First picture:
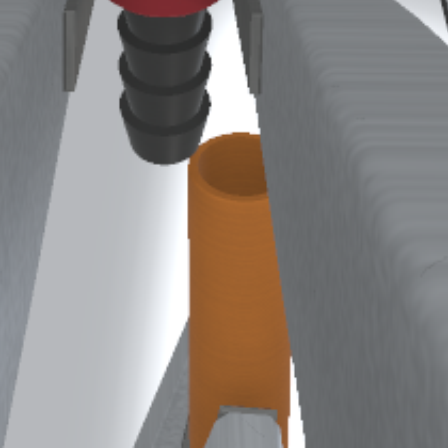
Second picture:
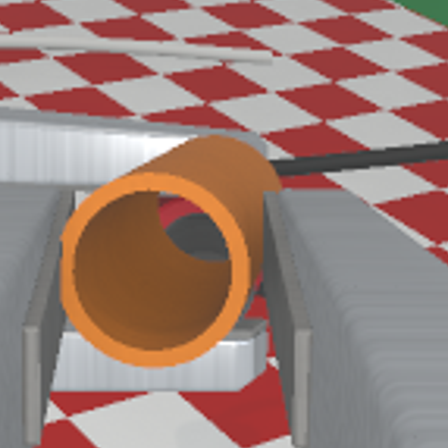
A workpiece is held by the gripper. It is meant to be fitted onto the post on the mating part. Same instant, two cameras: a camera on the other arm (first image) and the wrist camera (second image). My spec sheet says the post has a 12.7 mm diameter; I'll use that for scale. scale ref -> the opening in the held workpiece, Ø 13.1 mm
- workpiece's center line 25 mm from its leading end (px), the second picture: (190,230)
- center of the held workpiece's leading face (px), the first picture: (243,165)
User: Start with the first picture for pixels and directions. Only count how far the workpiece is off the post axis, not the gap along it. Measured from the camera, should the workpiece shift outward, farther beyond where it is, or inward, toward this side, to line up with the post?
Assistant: Inward
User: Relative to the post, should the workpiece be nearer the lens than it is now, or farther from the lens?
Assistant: Nearer
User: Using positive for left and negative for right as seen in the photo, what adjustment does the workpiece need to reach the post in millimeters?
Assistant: +11.2 mm
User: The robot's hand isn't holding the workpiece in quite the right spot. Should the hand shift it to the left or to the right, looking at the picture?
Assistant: It should shift it to the left.
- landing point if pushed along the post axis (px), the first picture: (244,133)
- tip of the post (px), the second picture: (204,293)
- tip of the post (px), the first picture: (165,138)
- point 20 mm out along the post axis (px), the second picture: (208,325)
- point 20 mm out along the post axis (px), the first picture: (165,240)
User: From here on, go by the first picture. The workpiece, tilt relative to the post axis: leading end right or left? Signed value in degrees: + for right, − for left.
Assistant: -1
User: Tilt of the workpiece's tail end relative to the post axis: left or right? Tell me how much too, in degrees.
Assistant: 1° right
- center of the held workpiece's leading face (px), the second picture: (214,204)
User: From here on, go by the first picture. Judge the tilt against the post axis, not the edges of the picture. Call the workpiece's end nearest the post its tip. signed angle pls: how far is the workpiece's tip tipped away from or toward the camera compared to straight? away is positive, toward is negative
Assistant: +7°
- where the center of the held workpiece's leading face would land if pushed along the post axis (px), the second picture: (213,198)
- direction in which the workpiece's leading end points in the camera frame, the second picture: [0.12, -0.01, 0.99]
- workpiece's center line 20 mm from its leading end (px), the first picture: (241,275)
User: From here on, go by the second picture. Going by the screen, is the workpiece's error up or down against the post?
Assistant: The error is up on the screen.
